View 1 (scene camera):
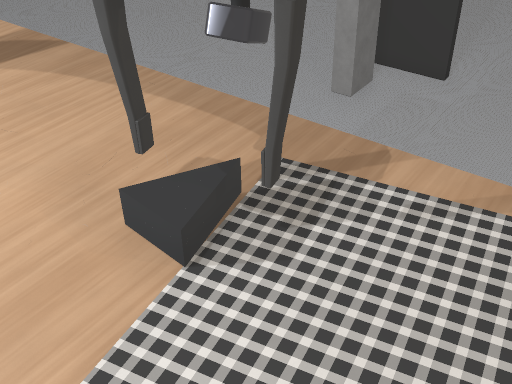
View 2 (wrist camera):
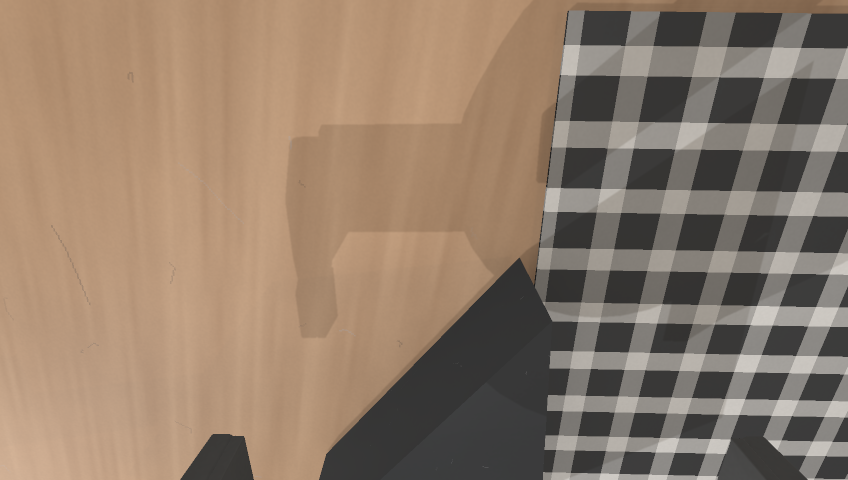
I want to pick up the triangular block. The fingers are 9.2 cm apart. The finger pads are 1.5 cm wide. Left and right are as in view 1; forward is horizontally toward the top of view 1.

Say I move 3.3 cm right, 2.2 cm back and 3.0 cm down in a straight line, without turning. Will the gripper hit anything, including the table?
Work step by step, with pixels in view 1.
Path of the gripper's tip: [205, 164] to [254, 217]
Height above the table: 3.7 cm to 0.8 cm
After 3.4 cm, a finger hits the triangular block at [173, 174].
Answer: Yes.
